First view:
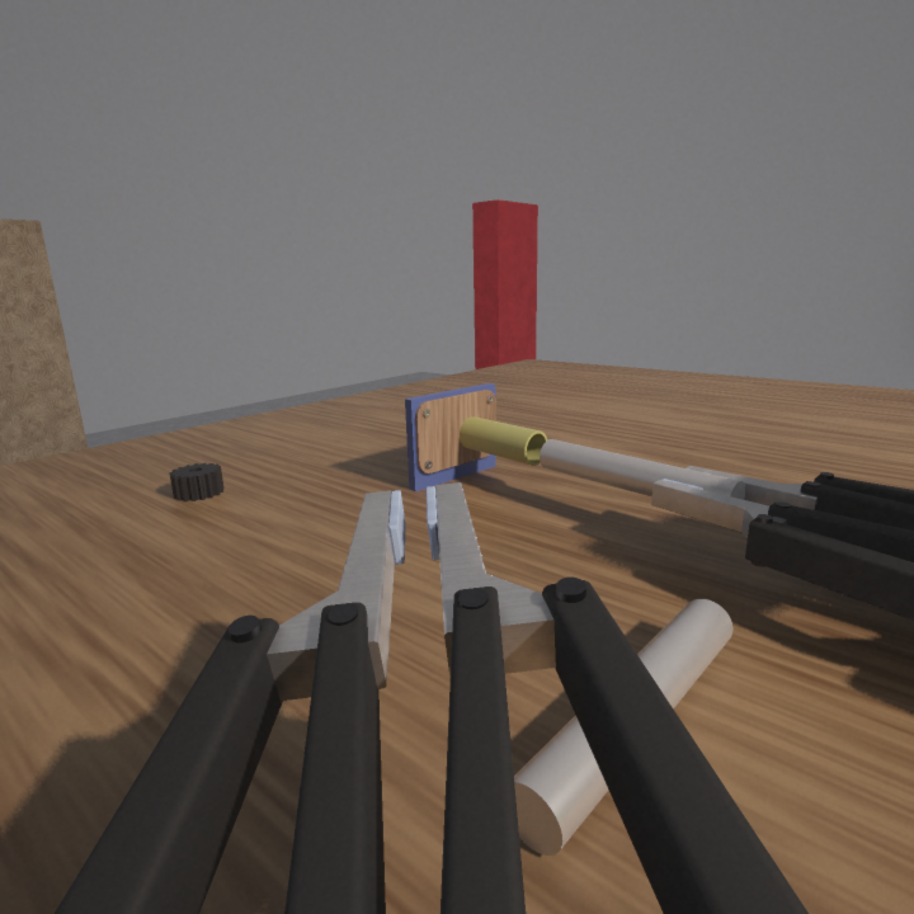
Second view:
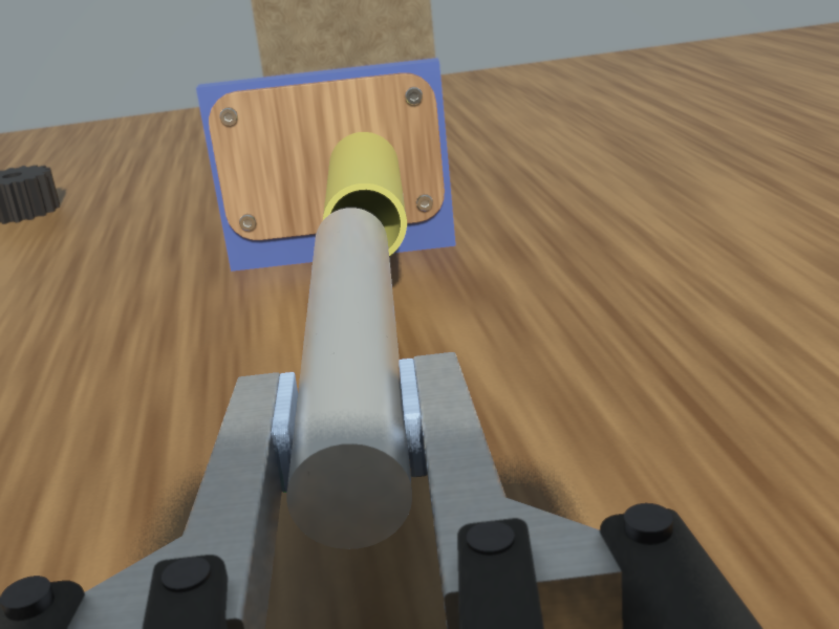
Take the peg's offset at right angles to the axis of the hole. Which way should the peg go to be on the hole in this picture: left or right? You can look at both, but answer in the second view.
right
